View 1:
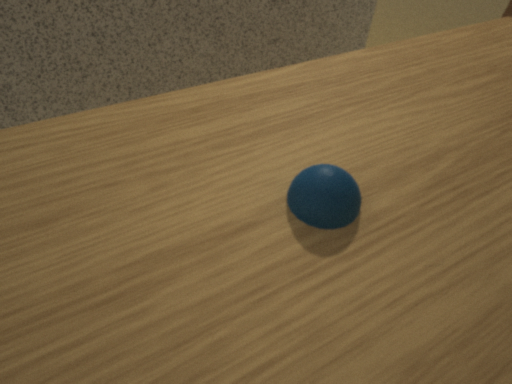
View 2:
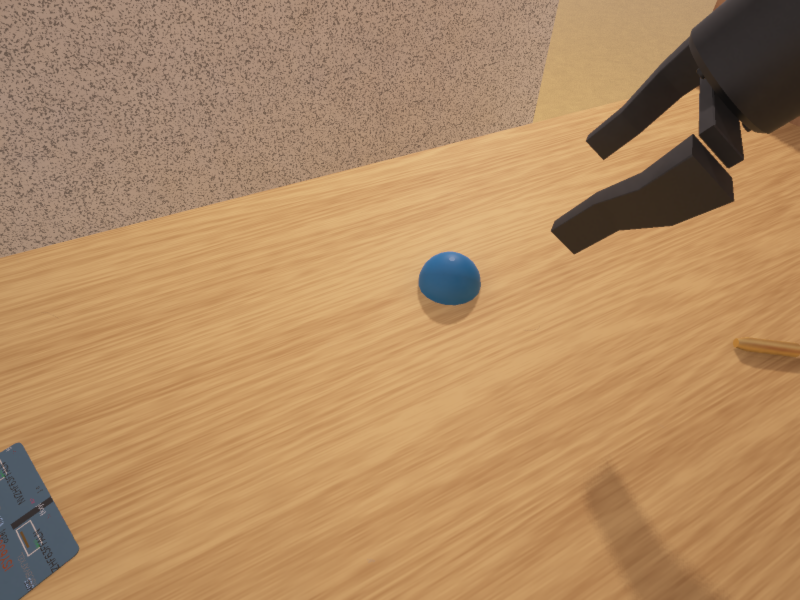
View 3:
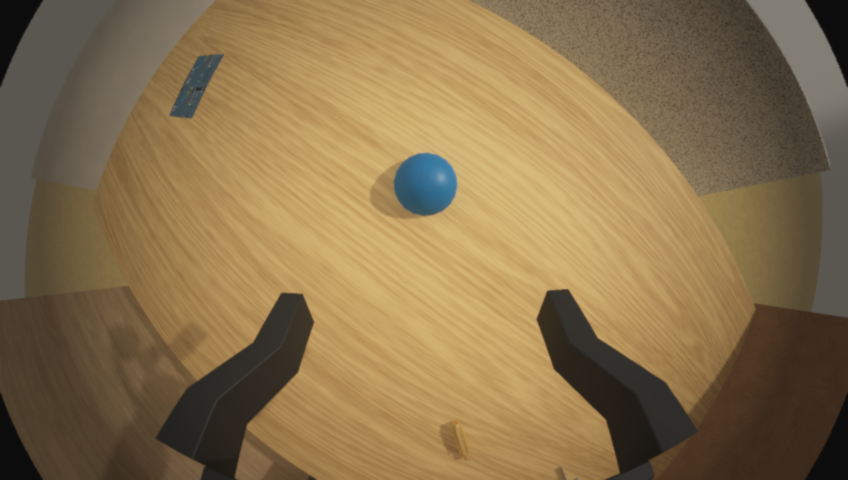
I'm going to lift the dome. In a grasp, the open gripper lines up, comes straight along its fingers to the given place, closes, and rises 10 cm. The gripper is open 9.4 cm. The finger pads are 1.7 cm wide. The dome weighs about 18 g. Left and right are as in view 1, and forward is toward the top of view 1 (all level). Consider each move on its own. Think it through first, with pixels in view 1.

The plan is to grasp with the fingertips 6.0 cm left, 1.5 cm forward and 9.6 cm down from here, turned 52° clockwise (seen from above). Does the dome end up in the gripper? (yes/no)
Open fingertips: (263, 223) and (408, 197)
Their height above the table: 1.1 cm
Way in: clear.
The fingers overlap it by 0.5 cm from their tips.
They meet a corner or a slope.
That's too steep for friction to hold.
Answer: no

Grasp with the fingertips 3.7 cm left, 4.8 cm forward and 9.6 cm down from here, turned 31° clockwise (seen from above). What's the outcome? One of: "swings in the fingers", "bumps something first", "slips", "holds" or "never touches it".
Open fingertips: (310, 201) and (406, 150)
Their height above the table: 1.0 cm
Way in: a finger hits the dome at (319, 201).
Answer: bumps something first
